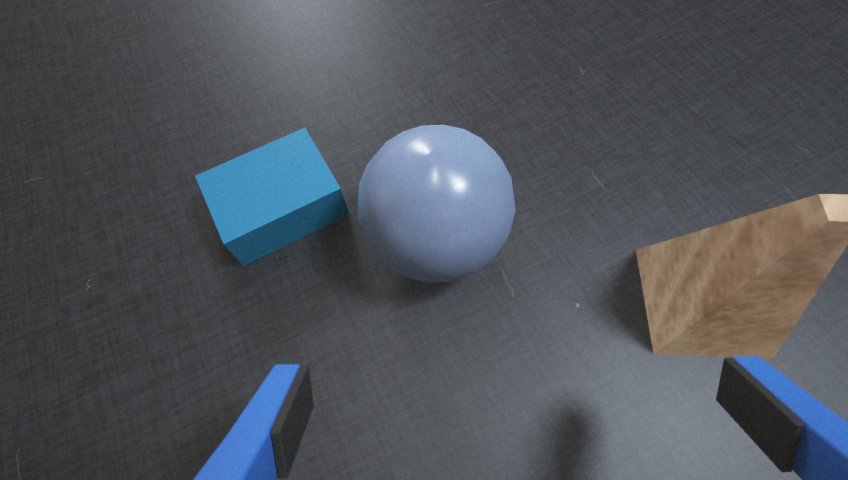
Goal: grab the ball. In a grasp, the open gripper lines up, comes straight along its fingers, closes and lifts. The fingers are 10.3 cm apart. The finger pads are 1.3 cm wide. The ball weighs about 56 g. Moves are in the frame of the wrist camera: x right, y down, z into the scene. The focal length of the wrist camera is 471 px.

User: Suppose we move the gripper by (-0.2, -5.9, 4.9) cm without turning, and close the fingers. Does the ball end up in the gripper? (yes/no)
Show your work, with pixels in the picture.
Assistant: Open fingertips: (338, 178) and (626, 171)
Their height above the table: 3.4 cm
Way in: clear.
The fingers overlap it by 3.0 cm from their tips.
Width at the pads: 5.4 cm
Once gripped, the pads press on it about 15° from head-on.
Weight: about 56 g
Center of mass: (435, 204)
The pads can hold that.
Answer: yes
